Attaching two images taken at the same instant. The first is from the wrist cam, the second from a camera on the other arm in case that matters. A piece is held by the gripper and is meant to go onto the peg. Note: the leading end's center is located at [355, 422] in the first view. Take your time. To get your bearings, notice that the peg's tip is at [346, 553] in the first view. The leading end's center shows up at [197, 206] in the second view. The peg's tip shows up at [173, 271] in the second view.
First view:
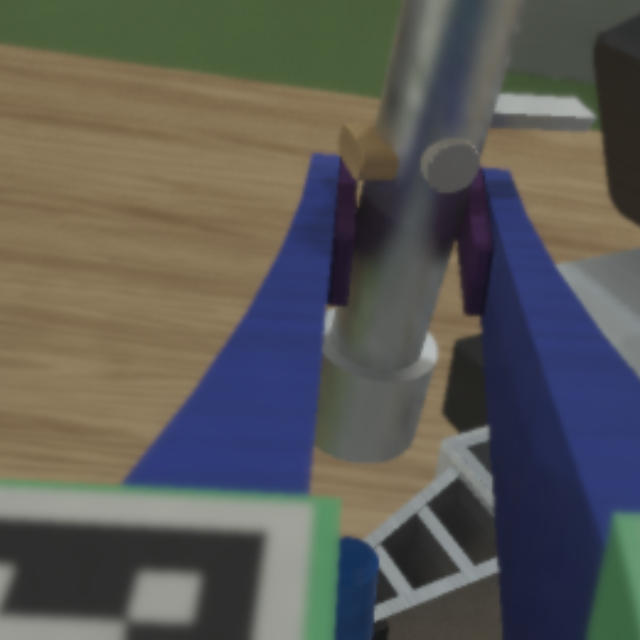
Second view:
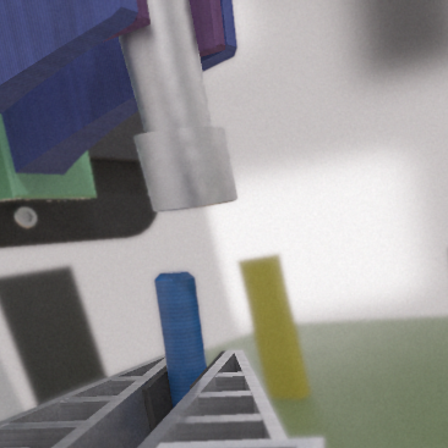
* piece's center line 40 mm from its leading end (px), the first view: [457, 26]
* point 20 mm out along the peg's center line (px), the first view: [361, 369]
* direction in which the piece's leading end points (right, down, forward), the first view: [-0.24, 0.91, 0.35]
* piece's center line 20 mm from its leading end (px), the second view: [157, 34]
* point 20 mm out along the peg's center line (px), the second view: [153, 125]
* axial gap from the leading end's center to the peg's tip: 9 mm
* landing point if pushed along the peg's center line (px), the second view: [205, 272]
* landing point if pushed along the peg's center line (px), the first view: [349, 499]

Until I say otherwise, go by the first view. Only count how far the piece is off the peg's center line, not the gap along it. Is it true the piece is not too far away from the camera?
No

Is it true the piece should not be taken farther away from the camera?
Yes

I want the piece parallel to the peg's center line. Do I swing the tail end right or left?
left

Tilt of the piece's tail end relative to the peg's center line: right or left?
right
